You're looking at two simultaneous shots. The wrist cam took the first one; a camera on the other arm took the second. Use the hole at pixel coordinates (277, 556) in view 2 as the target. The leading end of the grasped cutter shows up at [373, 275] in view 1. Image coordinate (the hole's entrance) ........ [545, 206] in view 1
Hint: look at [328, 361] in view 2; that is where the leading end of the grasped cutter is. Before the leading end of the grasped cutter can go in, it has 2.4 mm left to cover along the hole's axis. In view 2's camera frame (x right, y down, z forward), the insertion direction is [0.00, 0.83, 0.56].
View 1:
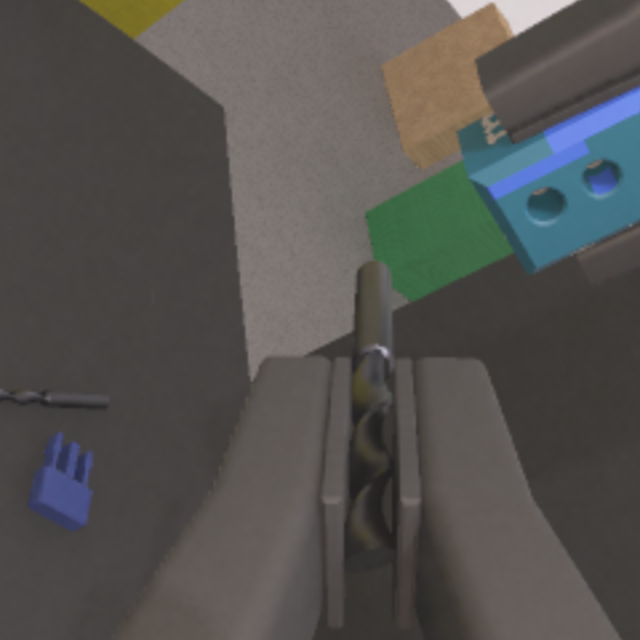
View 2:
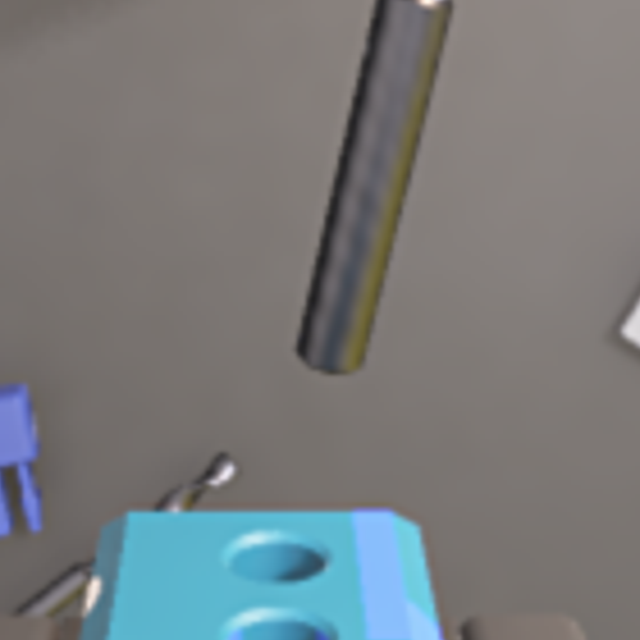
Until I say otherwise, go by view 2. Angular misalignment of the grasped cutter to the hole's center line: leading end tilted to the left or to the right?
Left

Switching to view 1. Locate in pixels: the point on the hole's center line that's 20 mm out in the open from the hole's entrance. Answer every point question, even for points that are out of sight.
[569, 270]

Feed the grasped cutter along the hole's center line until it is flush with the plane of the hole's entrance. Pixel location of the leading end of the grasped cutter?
[373, 268]

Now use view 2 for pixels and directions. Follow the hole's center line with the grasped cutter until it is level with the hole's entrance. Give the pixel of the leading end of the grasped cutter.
[327, 386]

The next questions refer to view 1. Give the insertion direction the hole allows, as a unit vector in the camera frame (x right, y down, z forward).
[-0.01, -0.69, 0.72]

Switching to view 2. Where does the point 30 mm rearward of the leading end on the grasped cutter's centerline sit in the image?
[407, 33]

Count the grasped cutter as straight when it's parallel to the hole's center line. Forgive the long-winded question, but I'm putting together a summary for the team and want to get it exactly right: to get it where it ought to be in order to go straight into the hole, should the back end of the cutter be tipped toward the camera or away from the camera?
Away

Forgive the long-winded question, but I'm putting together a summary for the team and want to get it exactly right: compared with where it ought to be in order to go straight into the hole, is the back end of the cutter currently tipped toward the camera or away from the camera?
Toward

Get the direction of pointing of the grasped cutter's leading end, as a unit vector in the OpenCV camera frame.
[-0.19, 0.77, 0.61]

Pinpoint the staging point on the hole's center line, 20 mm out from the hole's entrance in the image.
[278, 279]

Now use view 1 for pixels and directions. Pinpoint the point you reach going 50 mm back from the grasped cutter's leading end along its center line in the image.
[371, 427]

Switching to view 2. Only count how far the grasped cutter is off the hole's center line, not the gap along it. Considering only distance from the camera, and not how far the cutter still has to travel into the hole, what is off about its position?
It is too far from the camera

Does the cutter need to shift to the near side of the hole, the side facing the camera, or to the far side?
near

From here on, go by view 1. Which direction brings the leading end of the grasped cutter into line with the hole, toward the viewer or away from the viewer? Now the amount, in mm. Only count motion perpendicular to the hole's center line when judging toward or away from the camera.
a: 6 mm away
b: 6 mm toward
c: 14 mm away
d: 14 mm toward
b
